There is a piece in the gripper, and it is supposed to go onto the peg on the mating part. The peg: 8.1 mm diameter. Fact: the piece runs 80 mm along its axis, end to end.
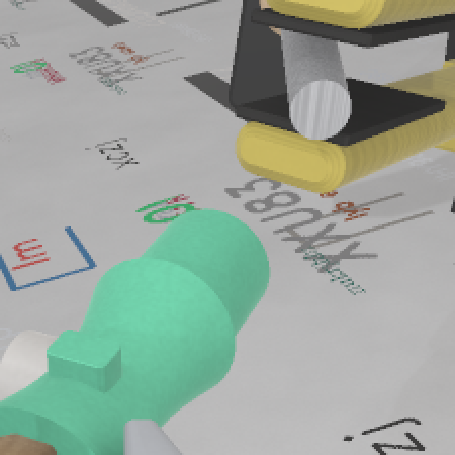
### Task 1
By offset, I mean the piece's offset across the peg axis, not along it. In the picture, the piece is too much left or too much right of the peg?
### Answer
Too much left
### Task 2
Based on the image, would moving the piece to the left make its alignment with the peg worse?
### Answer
Yes
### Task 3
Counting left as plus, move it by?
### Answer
-16.1 mm
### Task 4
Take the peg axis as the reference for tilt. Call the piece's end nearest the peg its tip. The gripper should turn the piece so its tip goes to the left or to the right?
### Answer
So the tip goes to the left.
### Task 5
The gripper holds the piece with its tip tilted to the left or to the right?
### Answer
The tip is tilted to the right.
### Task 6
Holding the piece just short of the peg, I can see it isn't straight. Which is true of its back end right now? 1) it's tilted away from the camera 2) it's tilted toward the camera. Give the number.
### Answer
2
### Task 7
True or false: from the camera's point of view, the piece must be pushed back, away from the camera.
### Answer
False
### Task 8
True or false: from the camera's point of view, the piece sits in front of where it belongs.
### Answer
False
